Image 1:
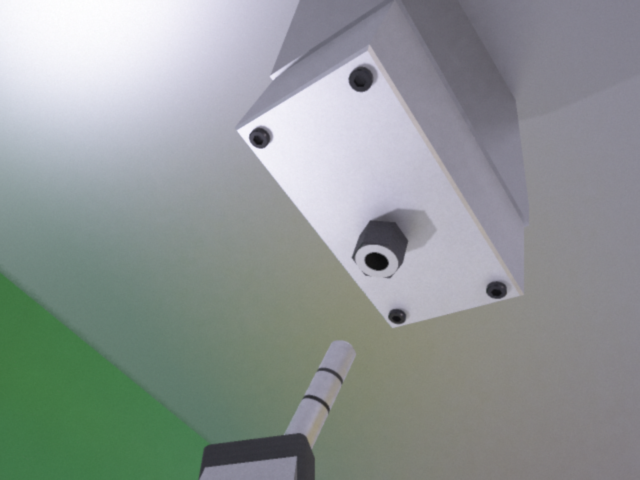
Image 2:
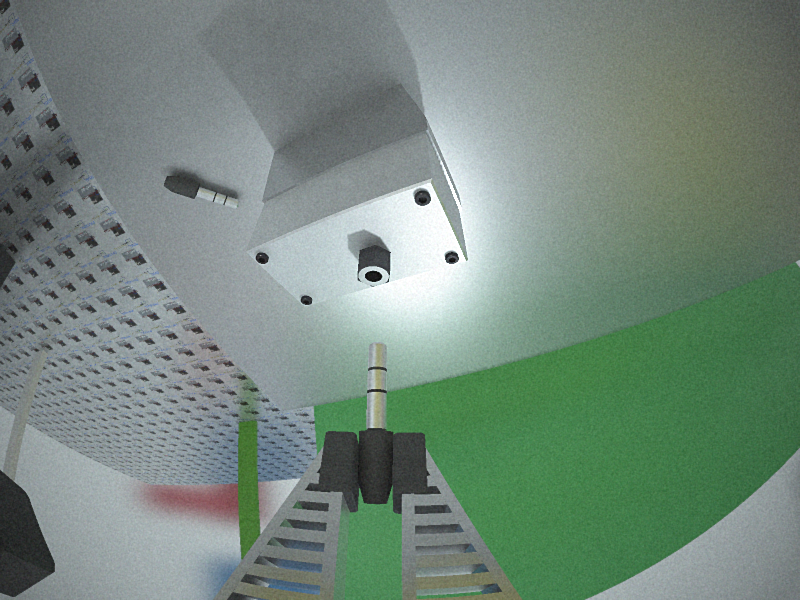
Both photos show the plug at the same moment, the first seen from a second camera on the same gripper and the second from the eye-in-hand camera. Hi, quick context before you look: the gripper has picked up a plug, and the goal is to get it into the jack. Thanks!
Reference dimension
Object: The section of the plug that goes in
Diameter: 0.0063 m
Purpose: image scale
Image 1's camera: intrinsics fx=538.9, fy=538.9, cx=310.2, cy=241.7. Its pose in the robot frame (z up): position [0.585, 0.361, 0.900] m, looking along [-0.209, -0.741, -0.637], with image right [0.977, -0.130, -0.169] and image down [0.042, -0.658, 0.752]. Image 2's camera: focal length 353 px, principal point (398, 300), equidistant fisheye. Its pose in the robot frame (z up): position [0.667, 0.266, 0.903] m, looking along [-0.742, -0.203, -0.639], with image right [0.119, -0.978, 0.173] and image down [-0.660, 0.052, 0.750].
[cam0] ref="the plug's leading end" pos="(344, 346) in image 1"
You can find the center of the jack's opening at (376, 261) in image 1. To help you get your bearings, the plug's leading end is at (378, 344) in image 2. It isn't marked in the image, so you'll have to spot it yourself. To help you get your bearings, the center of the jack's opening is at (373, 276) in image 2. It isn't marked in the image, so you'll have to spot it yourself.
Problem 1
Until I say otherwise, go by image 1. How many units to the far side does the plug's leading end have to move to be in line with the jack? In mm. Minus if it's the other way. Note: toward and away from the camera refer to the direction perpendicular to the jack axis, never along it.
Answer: -3

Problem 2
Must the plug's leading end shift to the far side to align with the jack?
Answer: no

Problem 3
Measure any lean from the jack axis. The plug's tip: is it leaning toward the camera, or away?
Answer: toward

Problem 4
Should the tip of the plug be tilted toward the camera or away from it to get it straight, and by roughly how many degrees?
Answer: Away from the camera, 3°

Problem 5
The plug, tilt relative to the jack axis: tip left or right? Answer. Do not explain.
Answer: right

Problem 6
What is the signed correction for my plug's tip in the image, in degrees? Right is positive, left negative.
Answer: -8°

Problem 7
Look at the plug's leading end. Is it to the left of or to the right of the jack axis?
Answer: left

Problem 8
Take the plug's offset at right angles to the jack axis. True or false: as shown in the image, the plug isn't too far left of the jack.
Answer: False
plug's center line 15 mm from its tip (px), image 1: (319, 398)
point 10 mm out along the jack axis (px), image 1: (368, 287)
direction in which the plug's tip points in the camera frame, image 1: [0.41, -0.62, 0.67]
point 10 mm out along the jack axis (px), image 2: (372, 297)
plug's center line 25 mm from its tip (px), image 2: (376, 416)
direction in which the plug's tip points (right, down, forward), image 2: [0.00, -0.88, 0.47]
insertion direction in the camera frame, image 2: [0.00, -0.81, 0.59]
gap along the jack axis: 28 mm
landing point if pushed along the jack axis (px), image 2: (380, 280)
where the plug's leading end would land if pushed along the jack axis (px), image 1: (369, 268)
